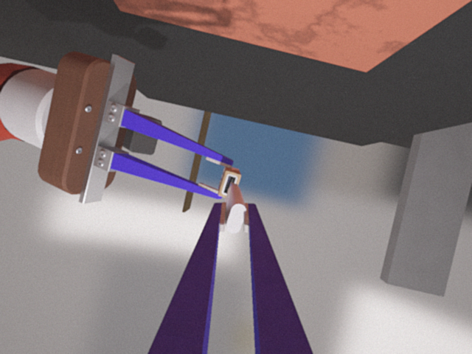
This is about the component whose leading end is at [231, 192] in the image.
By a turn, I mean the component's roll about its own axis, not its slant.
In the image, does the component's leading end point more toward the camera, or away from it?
away
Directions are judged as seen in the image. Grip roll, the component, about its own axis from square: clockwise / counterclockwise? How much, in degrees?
clockwise, 16 degrees
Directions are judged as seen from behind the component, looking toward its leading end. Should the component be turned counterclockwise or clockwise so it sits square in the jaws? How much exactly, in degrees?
counterclockwise, 16 degrees
